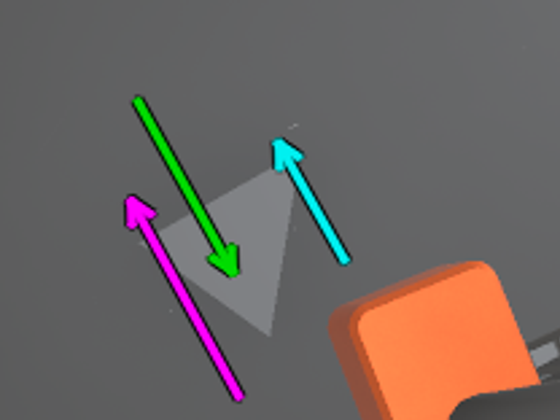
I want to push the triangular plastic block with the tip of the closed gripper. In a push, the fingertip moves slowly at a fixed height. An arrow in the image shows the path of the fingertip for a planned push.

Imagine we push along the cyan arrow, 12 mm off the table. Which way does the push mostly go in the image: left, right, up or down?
up

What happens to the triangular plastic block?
It slides, and turns counterclockwise by about 15° (seen from above).
